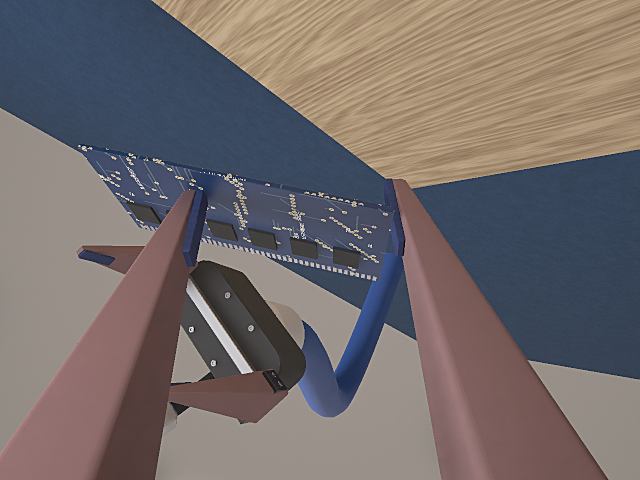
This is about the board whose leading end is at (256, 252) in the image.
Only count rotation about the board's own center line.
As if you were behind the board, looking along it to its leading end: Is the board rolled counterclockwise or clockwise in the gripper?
clockwise

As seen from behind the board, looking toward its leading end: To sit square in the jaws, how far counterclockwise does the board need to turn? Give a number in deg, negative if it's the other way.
+17

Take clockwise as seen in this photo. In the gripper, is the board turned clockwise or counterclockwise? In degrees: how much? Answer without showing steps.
clockwise, 17 degrees
